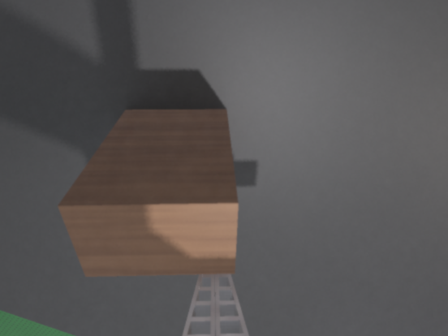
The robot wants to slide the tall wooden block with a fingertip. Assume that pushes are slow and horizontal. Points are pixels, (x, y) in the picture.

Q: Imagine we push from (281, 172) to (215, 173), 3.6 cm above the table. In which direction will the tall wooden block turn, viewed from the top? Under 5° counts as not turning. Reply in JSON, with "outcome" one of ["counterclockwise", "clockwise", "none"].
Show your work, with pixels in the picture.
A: In the picture, it goes mostly left.
The center of mass is at (170, 176).
The push's line passes through the center of mass.
Pushing left, through the center of mass, slides it with almost no turn.
Answer: {"outcome": "none"}
